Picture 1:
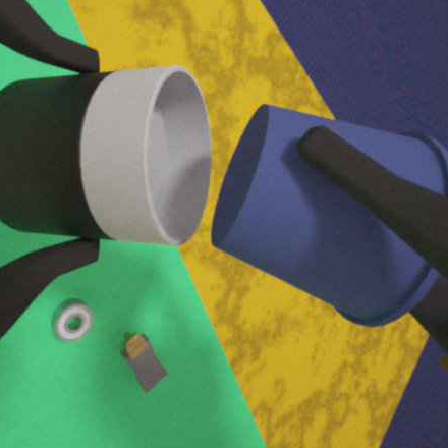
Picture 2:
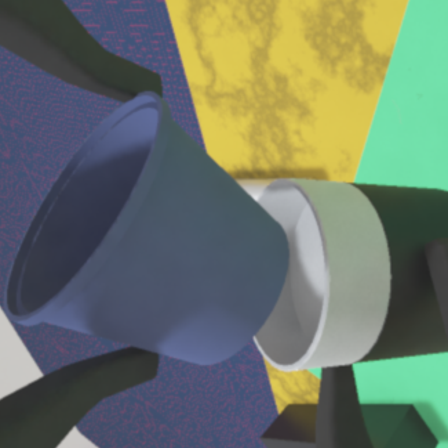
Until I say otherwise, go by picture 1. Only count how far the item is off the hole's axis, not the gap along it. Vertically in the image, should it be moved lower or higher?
Higher
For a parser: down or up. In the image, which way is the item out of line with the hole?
down
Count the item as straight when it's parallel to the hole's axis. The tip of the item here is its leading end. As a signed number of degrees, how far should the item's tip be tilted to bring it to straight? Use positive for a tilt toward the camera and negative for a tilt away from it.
-24.1°
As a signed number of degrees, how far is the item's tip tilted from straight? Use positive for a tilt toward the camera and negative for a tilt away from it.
+24.1°
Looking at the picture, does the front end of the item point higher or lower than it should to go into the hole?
higher
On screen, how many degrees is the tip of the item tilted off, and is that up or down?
19.2°, up
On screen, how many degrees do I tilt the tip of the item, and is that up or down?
19.2°, down
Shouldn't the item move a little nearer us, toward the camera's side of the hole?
No
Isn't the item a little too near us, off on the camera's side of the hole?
Yes
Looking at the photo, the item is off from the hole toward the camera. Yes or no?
Yes
